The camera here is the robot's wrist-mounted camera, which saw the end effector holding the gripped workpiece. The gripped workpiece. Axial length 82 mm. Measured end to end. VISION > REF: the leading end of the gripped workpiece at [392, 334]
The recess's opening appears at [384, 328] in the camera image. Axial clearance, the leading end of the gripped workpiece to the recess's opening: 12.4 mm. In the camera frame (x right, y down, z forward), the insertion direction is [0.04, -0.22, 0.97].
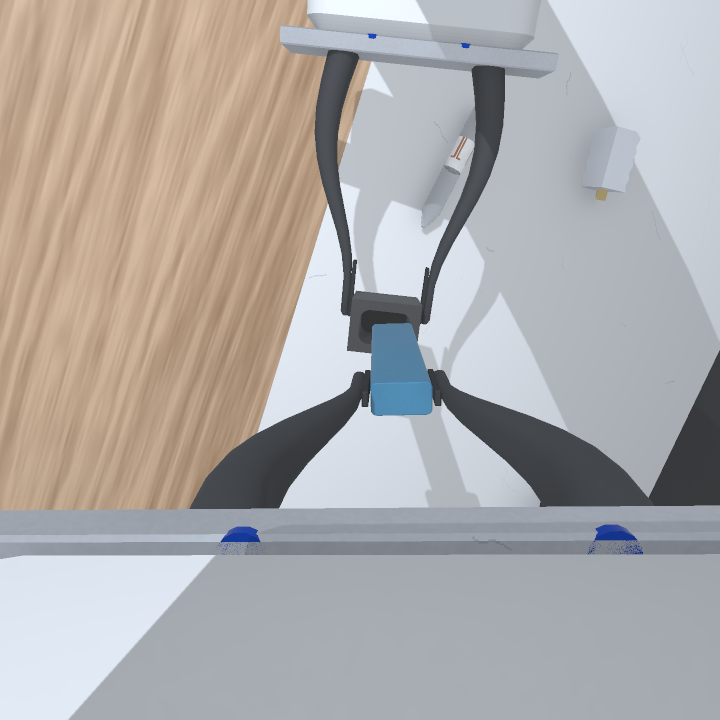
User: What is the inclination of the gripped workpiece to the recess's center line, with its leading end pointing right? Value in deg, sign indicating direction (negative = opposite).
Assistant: -1

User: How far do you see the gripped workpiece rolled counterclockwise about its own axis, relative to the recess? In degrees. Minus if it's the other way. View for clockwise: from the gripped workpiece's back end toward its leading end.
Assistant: 8

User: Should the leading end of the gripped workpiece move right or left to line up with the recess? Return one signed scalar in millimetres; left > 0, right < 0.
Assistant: 3.3

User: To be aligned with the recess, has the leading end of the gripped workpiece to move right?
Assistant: No

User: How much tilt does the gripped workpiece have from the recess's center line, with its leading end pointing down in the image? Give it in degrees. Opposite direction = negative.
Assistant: -2

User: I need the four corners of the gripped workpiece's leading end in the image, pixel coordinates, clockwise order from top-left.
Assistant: [372, 324], [412, 322], [412, 344], [372, 345]

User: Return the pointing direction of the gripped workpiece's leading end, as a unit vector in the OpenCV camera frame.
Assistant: [0.03, -0.26, 0.97]

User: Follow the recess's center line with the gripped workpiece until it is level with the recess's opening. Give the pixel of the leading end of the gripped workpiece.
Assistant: [391, 329]
